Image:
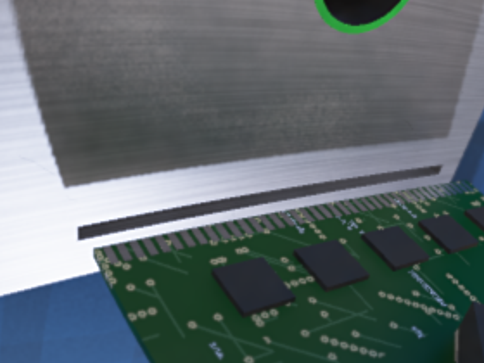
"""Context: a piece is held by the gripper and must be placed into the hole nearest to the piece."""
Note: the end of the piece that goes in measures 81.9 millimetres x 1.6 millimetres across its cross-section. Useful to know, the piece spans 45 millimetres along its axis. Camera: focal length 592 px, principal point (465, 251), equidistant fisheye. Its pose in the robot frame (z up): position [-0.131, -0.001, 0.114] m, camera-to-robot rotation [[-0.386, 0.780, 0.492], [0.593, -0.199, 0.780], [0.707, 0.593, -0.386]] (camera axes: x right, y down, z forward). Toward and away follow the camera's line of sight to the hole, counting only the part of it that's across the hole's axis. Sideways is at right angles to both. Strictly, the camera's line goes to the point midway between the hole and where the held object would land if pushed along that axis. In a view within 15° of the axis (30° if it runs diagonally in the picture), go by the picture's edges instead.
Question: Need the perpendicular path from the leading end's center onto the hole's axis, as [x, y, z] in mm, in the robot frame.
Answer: [1.8, 0.5, 0.0]

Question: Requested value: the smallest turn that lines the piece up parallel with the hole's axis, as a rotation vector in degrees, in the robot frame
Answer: [-1, -2, 0]

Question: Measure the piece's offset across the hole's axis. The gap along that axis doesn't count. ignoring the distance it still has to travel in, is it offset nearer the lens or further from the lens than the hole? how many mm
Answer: nearer the lens, 1.5 mm

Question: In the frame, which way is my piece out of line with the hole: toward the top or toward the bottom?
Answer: top

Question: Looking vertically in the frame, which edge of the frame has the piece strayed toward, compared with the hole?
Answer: The top edge

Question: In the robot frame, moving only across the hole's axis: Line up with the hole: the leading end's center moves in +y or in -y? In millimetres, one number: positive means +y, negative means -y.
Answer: 0.5

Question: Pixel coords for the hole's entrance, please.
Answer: (297, 192)

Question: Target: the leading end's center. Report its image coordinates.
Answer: (321, 206)

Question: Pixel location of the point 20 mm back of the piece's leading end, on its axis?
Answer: (394, 282)

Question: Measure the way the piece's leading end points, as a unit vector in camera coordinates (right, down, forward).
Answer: [-0.68, -0.63, 0.38]

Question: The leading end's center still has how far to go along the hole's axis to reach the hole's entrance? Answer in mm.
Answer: 7.2 mm

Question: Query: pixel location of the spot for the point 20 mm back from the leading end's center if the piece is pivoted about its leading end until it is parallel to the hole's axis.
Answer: (396, 278)

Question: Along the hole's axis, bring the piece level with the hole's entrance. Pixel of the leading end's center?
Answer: (297, 184)
